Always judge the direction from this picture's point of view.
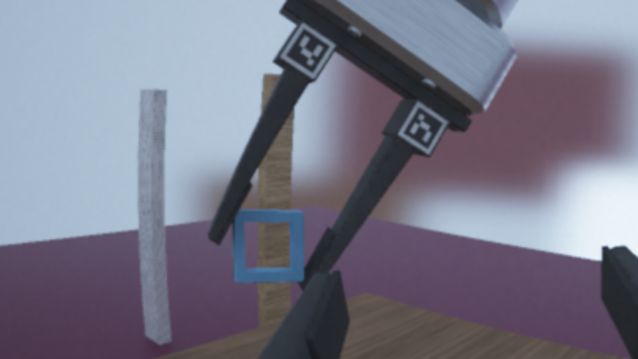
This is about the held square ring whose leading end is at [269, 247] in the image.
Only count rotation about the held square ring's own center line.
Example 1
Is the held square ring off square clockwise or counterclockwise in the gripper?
counterclockwise

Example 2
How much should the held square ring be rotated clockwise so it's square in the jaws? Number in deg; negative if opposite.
+29
